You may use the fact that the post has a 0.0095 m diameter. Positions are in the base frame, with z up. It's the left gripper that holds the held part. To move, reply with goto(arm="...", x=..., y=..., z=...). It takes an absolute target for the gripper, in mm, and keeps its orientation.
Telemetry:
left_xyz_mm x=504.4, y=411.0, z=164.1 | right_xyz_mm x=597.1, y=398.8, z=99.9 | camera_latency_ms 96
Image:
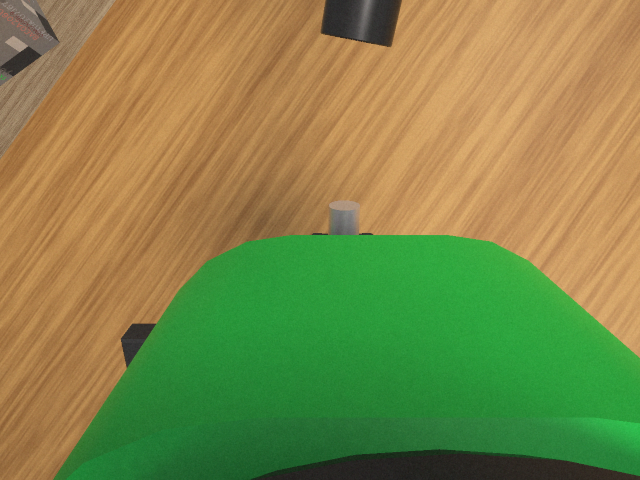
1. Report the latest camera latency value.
96 ms

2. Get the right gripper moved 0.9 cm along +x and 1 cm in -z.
goto(arm="right", x=606.1, y=398.8, z=89.9)
